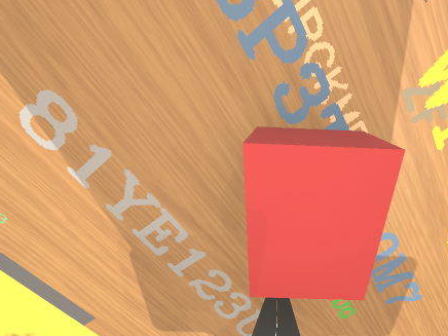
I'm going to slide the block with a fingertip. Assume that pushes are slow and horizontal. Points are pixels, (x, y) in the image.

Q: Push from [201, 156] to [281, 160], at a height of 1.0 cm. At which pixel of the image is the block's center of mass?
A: [308, 210]

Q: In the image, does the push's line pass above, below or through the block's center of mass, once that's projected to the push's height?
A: Above it

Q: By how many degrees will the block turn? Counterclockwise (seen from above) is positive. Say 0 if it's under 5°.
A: -14
